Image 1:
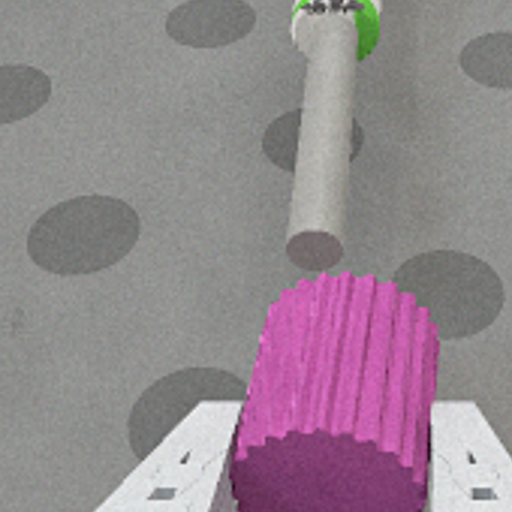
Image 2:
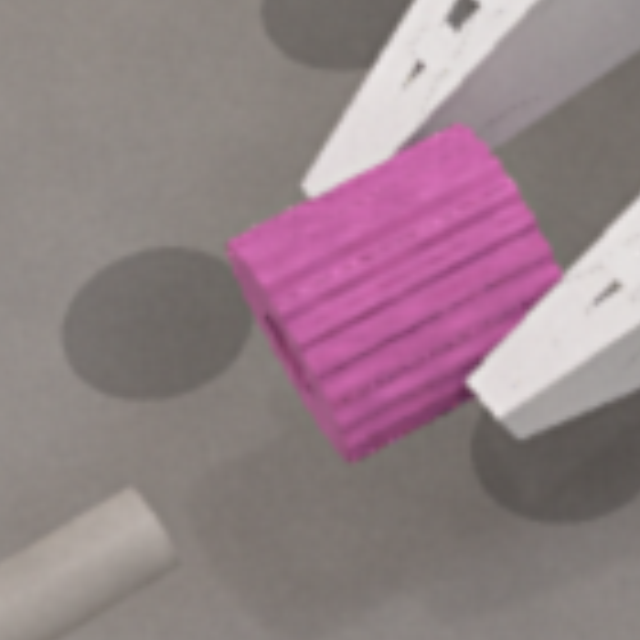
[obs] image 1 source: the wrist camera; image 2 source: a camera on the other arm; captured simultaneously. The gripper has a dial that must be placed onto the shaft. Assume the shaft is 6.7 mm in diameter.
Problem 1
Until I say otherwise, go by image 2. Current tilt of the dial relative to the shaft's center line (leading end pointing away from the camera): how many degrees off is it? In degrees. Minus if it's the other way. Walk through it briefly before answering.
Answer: Leading end at (288, 354)
10 mm back along its center line: (409, 290)
If it were straight, that would be at (405, 285)
The difference has a component of 1.9 px toward the camera
At about 2.85 px/mm, that's 1.9 / 2.85 = 0.7 mm
Its rear end leans asin(0.7 / 10) = 4° that way, so its leading end points away from the camera
So: 4

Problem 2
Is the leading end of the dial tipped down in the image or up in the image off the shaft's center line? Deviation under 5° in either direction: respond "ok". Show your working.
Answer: Leading end at (288, 354)
10 mm back along its center line: (409, 290)
If it were straight, that would be at (405, 285)
The difference has a component of 6.5 px down in the image
At about 13.62 px/mm, that's 6.5 / 13.62 = 0.5 mm
Its rear end leans asin(0.5 / 10) = 3° that way, so its leading end points up in the image
So: ok

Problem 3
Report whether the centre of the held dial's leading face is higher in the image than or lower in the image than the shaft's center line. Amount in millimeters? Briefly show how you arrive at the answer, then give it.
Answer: Leading end at (288, 354), shaft at (155, 526)
Gap along the axis ≈ 14.8 mm
Pushed straight on, it lands at (110, 459)
Its miss has a component of 80.4 px up in the image
Scale that way ≈ 14.1 px/mm
Offset = 80.4 / 14.1 = 5.7 mm
So: Higher, 5.7 mm

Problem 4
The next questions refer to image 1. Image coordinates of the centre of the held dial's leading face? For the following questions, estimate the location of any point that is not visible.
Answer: (352, 335)

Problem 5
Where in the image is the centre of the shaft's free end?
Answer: (314, 250)

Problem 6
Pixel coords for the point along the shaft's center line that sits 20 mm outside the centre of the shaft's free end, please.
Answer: (301, 394)

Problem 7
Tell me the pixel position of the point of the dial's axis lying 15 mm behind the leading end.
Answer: (332, 457)

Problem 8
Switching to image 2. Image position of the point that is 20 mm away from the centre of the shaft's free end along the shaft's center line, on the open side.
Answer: (393, 383)

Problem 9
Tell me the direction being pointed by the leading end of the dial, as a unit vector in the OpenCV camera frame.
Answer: [-0.83, 0.48, -0.28]

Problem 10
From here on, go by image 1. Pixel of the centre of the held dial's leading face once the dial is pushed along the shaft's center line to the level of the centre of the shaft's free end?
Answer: (357, 233)
